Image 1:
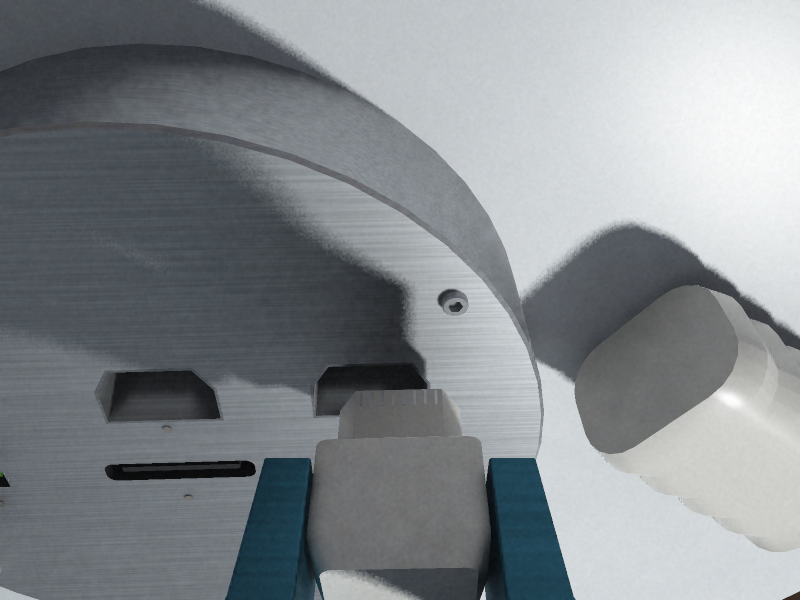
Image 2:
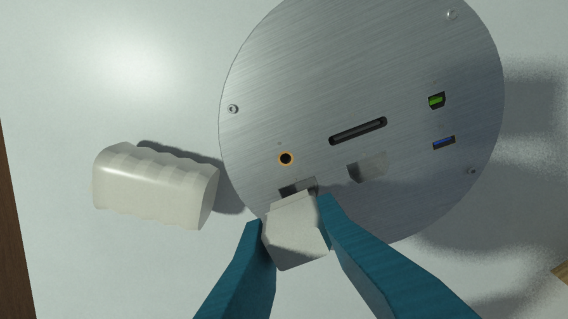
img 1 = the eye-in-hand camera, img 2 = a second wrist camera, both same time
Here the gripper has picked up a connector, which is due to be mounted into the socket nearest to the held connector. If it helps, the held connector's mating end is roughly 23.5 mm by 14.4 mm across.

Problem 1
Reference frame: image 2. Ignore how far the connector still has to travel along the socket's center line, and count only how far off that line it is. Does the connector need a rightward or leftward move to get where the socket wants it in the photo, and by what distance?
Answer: Rightward, 4.9 mm
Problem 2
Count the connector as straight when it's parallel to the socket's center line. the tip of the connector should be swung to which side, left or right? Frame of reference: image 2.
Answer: right
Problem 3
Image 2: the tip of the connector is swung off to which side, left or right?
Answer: left
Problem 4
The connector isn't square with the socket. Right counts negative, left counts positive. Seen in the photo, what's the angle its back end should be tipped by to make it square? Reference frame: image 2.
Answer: 2°
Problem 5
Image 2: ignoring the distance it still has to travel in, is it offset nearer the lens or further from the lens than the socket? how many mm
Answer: further from the lens, 3.8 mm
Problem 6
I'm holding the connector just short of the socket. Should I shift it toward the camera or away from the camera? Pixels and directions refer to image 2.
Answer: I should shift it toward the camera.
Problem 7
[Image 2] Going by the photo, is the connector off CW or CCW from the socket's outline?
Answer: It's off 2° CCW.
